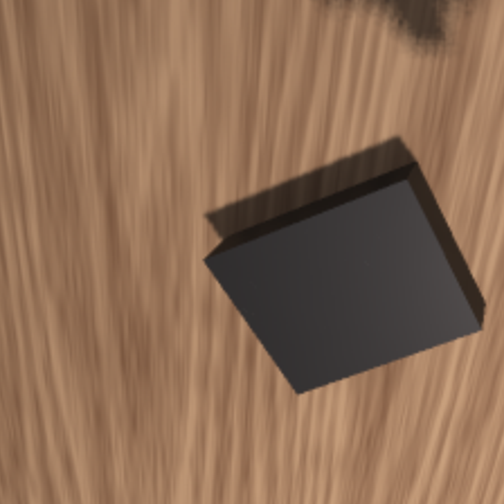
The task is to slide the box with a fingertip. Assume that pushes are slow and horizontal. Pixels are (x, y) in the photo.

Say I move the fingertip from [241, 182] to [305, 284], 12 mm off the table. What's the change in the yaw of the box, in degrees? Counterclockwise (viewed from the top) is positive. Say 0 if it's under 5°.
26
